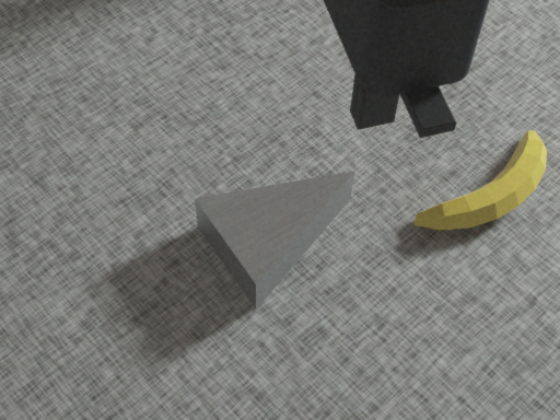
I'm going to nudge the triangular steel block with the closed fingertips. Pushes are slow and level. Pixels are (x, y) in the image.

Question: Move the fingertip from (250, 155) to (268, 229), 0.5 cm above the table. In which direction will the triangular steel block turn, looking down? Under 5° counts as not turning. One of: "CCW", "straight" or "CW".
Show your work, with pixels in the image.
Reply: In the image, it goes mostly down.
The center of mass is at (269, 230). Projected to the push's height, it's at (268, 240).
The push's line passes through the center of mass.
Pushing down, through the center of mass, slides it with almost no turn.
Answer: straight
